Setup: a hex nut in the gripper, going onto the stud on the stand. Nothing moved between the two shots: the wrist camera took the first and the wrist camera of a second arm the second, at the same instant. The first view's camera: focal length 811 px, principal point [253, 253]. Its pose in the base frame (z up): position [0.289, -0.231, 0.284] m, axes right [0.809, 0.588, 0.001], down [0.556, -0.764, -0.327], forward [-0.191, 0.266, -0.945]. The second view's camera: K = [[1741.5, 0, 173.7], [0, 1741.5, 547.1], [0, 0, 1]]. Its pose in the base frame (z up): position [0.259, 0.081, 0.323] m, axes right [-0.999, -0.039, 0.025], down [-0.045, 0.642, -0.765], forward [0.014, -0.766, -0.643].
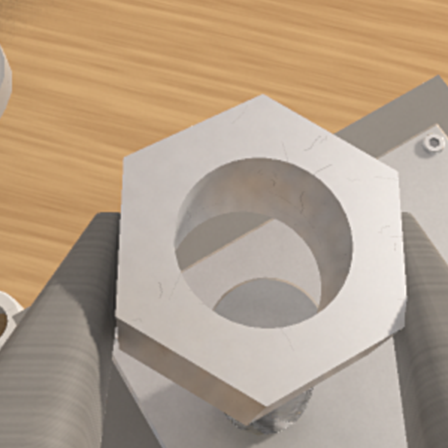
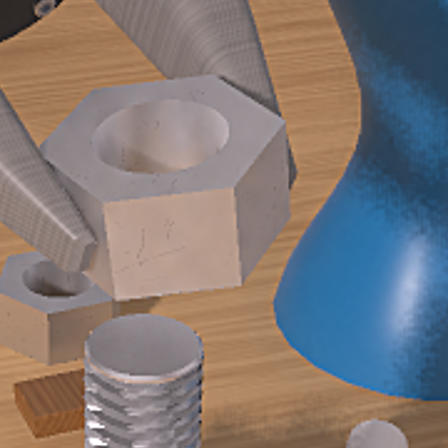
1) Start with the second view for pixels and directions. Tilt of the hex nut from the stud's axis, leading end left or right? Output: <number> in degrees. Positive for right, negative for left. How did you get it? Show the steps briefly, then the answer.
Leading end at [170, 233]
20 mm back along its center line: [160, 137]
If it were straight, that would be at [173, 133]
The difference has a component of 13.0 px left
At about 5.68 px/mm, that's 13.0 / 5.68 = 2.3 mm
Its top leans asin(2.3 / 20) = 7° that way, so its leading end points right
Final answer: 7
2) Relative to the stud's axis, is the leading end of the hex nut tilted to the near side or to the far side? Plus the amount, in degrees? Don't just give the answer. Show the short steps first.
If it were straight, the hex nut would be seen about 60° from end-on
It's seen about 56° from end-on
Its top leans 60 - 56 = 4° to the near side, so its leading end points to the far side
Final answer: far side, 4°
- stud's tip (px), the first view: [266, 335]
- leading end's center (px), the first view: [245, 283]
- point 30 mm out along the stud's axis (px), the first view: [270, 289]
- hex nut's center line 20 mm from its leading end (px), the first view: [264, 241]
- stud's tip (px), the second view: [144, 344]
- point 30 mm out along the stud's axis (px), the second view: [146, 205]
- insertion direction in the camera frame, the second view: [-0.03, 0.77, 0.64]
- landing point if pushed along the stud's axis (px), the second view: [167, 345]
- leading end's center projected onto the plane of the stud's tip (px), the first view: [246, 321]
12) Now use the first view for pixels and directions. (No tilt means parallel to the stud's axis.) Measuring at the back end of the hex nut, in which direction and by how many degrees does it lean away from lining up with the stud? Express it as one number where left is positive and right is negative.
-8°
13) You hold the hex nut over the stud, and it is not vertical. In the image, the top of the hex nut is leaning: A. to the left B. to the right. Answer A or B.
B
